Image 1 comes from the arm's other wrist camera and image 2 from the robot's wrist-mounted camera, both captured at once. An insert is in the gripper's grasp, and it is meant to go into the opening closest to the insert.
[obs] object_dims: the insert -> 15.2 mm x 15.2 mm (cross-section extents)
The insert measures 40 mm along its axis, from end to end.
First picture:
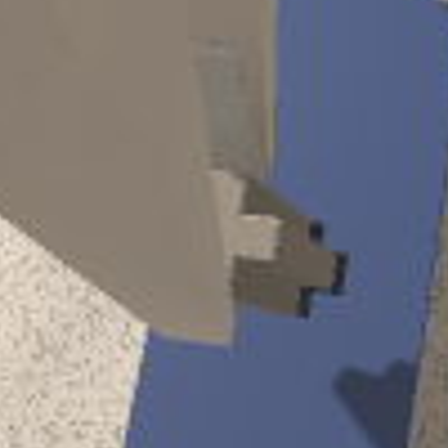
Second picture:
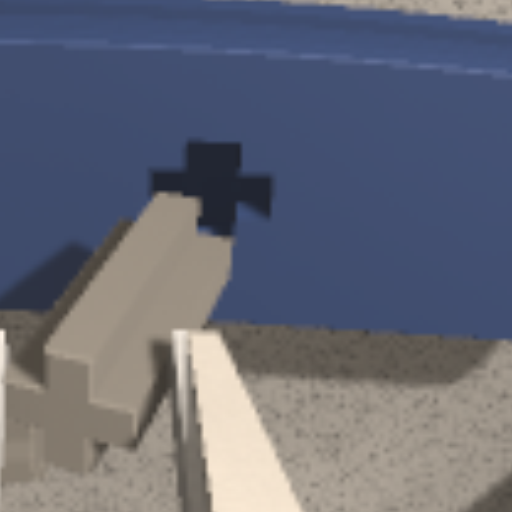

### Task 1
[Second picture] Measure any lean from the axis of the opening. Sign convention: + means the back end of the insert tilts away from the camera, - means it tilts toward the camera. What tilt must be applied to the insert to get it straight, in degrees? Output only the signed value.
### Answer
+8

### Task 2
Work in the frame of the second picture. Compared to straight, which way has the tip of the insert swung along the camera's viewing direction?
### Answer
Away from the camera

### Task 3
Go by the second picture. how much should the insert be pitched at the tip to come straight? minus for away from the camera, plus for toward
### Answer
+8°

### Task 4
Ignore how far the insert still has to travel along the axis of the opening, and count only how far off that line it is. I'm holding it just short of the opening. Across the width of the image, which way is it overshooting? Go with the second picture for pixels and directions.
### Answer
To the left.

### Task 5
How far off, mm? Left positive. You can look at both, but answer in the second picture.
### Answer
4 mm

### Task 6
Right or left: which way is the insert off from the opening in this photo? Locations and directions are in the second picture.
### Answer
It's off to the left.

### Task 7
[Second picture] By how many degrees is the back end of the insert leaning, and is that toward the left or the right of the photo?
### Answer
15°, toward the left.

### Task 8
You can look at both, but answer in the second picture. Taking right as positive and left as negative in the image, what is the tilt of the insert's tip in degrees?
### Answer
15°

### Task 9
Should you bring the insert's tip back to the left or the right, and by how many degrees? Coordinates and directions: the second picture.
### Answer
The left, 15°
